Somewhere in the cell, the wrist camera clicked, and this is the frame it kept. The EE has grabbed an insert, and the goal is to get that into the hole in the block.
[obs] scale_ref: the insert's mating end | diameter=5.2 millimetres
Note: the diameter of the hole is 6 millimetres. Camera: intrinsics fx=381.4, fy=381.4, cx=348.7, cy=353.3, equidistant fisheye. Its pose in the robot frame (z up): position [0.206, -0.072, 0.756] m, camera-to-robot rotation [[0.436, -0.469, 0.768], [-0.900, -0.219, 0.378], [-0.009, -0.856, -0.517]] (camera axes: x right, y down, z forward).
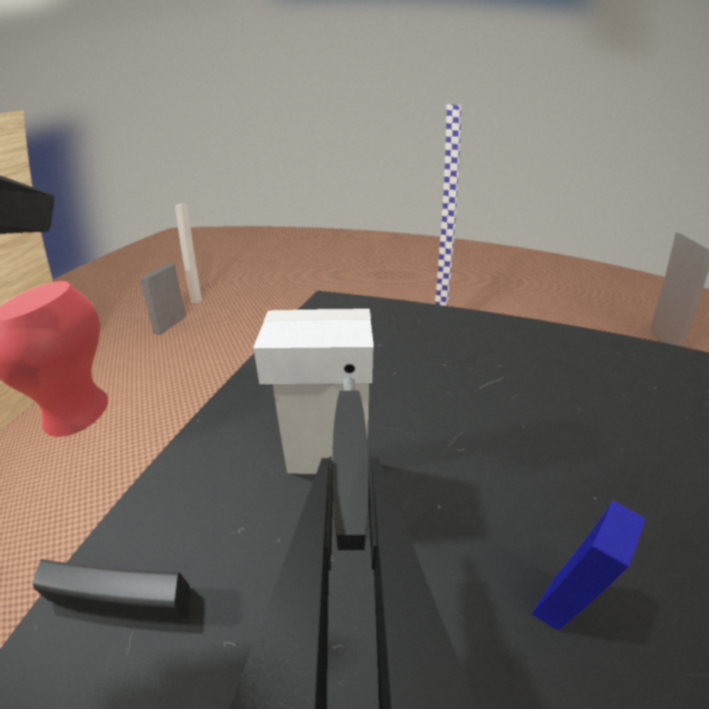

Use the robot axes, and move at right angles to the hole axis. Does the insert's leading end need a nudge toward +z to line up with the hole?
No

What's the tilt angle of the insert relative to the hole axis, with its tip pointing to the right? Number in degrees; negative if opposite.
0.0

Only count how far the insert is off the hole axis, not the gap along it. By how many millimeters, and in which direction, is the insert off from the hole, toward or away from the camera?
4.2 mm toward the camera

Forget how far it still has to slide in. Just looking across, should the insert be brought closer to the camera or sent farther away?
farther away

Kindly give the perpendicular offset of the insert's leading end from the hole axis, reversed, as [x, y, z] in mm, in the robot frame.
[0.1, -0.2, -4.2]

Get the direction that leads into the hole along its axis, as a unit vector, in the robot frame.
[0.90, 0.44, 0.00]

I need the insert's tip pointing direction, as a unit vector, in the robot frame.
[0.90, 0.44, 0.00]

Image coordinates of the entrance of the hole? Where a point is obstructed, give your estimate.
(349, 368)

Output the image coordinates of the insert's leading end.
(349, 379)

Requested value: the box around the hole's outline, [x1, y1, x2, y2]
[343, 363, 355, 373]

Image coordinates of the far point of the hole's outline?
(349, 373)

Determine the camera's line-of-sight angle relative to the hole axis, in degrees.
33.4°

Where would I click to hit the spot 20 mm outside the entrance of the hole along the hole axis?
(349, 392)

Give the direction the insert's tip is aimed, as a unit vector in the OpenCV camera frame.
[-0.01, -0.52, 0.86]

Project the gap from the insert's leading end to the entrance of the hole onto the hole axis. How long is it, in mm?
15.2 mm

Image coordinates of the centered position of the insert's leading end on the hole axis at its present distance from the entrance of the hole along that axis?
(349, 386)

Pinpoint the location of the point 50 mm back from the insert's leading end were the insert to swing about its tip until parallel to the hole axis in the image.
(350, 458)

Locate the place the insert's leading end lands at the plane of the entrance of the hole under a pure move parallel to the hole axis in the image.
(349, 361)
